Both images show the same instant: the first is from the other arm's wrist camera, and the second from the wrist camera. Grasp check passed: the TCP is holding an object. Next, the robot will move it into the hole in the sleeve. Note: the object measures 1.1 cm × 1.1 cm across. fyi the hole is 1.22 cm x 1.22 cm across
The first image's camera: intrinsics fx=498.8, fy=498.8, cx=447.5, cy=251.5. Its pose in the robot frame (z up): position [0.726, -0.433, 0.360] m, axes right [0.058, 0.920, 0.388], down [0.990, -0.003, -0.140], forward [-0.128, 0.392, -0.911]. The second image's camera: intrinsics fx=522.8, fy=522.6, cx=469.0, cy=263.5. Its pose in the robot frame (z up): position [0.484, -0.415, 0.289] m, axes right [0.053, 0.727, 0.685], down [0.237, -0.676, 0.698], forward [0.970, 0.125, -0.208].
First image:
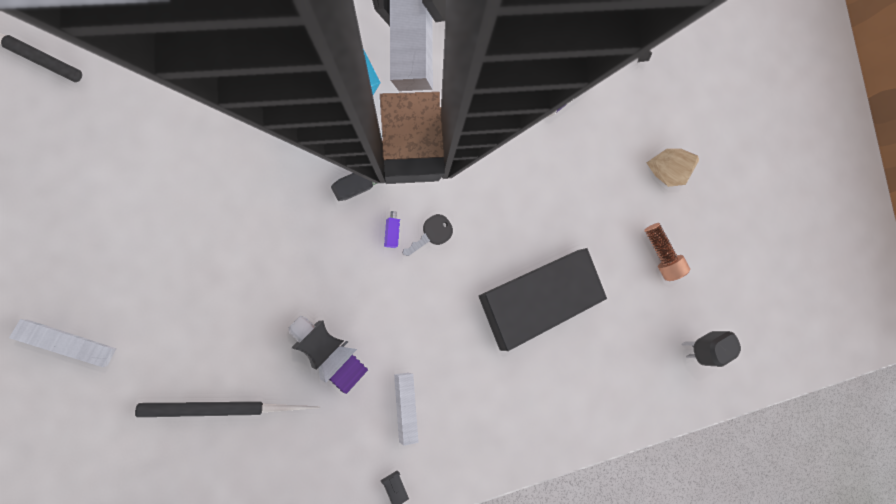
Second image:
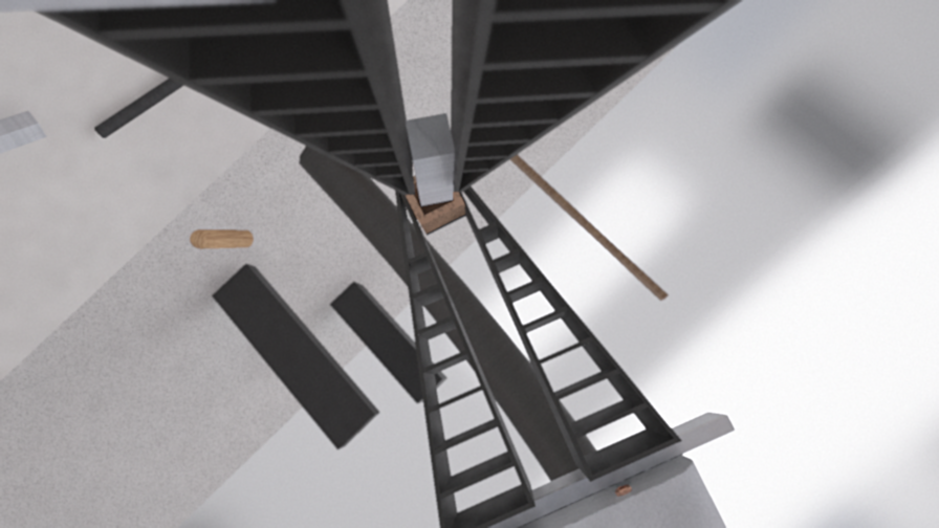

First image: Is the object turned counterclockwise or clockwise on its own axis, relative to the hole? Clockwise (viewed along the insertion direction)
clockwise
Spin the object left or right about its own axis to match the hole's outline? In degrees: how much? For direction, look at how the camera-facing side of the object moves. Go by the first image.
right, 15 deg
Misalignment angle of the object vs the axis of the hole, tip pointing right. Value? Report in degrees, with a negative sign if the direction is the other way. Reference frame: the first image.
-4
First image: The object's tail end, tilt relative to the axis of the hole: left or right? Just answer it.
right
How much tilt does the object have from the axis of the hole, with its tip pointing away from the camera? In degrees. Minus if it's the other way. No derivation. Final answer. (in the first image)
0
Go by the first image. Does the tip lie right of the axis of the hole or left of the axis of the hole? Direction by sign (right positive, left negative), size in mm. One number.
1.4
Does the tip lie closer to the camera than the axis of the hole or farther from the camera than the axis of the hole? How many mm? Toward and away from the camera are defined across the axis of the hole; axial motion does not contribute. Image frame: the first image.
farther, 0.3 mm
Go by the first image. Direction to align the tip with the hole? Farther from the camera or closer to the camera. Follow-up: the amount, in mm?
closer, 0.3 mm
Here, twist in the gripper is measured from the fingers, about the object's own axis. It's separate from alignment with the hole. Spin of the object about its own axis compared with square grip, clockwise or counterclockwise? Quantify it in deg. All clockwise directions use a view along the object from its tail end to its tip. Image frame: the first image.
counterclockwise, 7 deg
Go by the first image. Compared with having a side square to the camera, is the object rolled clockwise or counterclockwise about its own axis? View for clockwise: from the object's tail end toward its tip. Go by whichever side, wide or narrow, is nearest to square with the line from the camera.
clockwise
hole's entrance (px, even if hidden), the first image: x=408, y=101
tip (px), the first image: x=411, y=85
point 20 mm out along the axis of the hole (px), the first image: x=404, y=35
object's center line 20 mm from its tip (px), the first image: x=411, y=19
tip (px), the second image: x=433, y=187
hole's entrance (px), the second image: x=431, y=193
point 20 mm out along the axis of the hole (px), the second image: x=426, y=178
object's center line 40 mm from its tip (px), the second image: x=430, y=147
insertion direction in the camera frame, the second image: [0.01, 0.10, 1.00]
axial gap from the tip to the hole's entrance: 5.0 mm
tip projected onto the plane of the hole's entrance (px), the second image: x=434, y=191
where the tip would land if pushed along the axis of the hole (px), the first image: x=413, y=101
